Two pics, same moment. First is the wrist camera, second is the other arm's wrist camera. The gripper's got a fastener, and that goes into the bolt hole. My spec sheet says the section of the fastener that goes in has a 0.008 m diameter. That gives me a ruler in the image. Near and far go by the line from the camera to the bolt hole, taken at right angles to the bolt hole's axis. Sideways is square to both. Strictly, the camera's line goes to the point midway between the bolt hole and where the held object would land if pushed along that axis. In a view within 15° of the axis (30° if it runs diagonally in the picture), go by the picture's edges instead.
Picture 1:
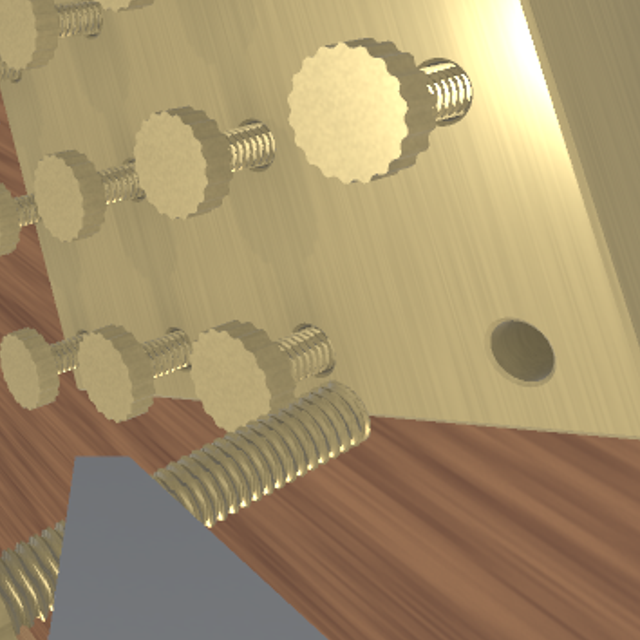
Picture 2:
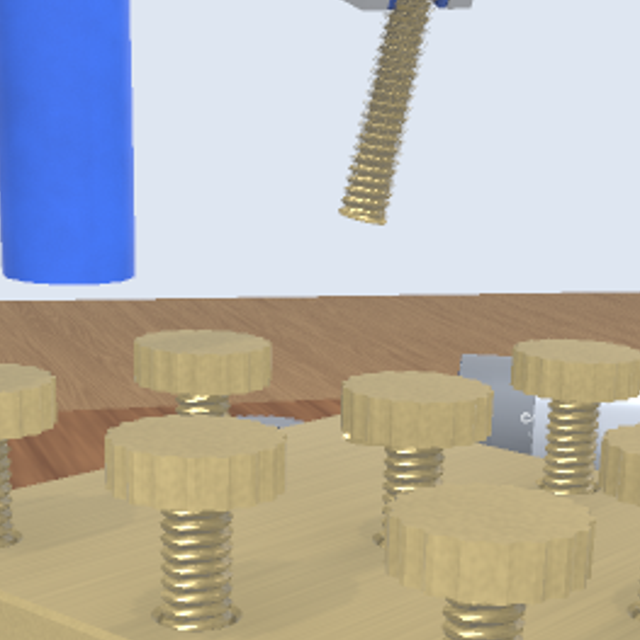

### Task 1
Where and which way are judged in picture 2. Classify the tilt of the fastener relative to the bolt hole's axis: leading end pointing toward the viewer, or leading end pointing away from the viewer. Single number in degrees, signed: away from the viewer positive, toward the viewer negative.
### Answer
1
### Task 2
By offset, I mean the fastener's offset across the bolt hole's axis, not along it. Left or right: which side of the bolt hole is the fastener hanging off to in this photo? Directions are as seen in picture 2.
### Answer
left
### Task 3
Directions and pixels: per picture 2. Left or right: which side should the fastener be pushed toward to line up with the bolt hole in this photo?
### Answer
right
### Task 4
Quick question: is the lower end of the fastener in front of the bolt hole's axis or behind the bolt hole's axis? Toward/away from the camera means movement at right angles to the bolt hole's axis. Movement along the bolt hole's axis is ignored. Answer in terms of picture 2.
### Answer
In front
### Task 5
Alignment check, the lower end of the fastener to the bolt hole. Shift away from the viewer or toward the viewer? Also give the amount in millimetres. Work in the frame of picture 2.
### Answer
1.8 mm away
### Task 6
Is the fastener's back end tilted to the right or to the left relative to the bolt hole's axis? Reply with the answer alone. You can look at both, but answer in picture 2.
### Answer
Right
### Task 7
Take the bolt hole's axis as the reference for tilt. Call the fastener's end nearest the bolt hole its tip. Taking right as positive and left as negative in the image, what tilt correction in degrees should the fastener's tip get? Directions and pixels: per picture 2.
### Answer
11°
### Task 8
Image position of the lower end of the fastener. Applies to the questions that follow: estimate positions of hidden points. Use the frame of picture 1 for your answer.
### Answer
(347, 409)
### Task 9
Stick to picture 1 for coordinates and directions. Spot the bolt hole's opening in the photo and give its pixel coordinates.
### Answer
(518, 352)
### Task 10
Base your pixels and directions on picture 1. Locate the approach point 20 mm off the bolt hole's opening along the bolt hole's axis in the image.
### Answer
(428, 395)
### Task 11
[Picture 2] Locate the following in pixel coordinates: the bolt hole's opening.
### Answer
(371, 438)
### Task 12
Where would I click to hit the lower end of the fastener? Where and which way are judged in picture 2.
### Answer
(362, 219)
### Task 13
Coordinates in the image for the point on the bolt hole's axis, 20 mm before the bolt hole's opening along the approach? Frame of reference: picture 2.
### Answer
(375, 317)
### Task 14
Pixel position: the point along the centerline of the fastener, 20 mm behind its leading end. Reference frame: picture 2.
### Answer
(391, 88)
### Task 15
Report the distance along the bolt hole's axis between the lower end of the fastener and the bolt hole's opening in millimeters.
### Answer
35.6 mm
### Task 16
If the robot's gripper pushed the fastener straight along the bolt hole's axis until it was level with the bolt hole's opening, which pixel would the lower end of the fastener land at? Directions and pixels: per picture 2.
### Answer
(354, 440)
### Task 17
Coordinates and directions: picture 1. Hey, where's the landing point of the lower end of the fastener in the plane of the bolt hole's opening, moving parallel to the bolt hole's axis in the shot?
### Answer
(519, 330)
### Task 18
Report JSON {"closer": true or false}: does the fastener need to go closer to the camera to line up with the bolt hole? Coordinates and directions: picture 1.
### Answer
{"closer": false}
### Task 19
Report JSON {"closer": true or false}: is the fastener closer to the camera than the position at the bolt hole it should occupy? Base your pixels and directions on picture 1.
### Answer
{"closer": true}
